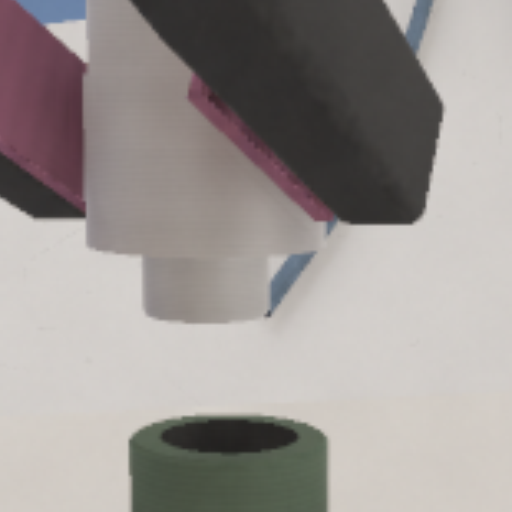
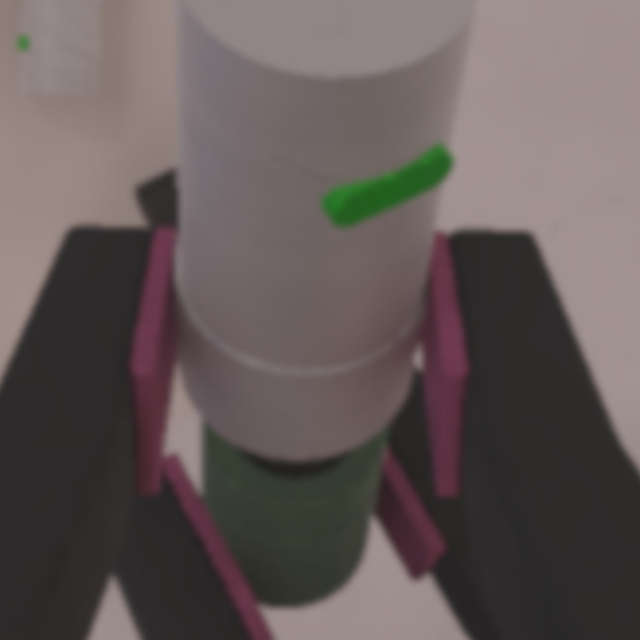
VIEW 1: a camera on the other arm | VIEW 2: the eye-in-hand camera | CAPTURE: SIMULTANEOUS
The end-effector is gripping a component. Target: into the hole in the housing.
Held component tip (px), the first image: (206, 313)
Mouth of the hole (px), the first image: (229, 435)
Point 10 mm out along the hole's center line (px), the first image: (229, 320)
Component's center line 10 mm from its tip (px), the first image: (205, 190)
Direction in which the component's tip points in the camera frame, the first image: [-0.01, 0.97, 0.23]
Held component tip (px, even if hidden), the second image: (292, 387)
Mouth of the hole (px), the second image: (294, 419)
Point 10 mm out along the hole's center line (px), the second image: (299, 363)
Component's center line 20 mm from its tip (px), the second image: (303, 255)
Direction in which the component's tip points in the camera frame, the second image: [-0.05, 0.62, 0.78]
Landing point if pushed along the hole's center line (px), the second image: (287, 447)
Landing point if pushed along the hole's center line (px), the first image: (206, 441)
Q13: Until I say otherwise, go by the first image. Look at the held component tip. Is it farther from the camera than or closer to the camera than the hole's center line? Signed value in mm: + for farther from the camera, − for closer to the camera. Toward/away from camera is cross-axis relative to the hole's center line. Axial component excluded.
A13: -2.1
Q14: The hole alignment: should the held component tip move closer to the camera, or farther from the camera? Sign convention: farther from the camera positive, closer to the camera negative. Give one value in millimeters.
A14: +2.1
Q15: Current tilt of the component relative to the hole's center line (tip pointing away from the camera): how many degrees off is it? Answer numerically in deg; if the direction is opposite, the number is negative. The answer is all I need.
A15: 0
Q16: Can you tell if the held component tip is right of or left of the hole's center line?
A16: Left
